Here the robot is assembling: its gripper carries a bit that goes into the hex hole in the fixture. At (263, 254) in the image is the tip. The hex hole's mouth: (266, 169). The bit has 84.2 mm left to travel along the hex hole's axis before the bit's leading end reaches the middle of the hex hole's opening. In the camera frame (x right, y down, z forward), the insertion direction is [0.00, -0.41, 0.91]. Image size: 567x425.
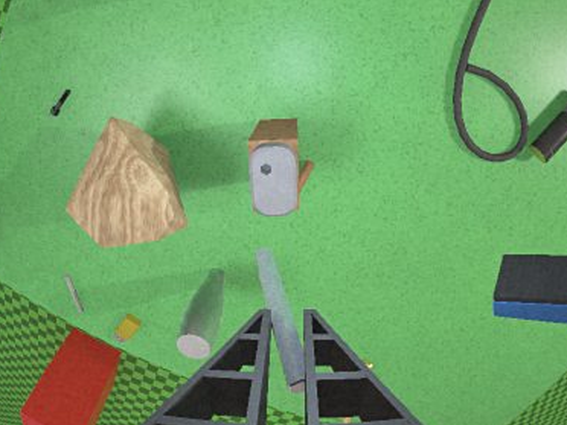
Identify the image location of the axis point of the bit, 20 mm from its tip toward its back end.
(276, 301)

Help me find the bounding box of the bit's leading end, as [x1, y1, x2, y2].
[254, 246, 271, 261]

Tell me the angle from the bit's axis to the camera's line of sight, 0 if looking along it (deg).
39

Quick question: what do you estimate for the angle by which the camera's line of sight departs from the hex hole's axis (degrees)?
18

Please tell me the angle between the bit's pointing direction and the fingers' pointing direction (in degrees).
16

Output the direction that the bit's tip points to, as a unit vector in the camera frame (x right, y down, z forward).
[-0.24, -0.52, 0.82]

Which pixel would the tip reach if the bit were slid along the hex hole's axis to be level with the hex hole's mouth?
(277, 169)

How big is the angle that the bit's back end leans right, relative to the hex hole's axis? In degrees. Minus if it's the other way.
15

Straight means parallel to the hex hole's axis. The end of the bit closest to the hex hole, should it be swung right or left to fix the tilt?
It should be swung right.

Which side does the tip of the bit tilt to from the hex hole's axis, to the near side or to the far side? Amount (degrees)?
5° to the near side

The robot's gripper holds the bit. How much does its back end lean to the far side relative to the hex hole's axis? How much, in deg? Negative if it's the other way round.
5

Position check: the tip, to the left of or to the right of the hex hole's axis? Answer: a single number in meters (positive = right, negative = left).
0.0055

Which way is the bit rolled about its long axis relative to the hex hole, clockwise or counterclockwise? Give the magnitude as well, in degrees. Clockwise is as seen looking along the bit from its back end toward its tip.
Hard to tell from this view: somewhere between 26° clockwise and 7° counterclockwise. I'd look again from closer, or from another side.
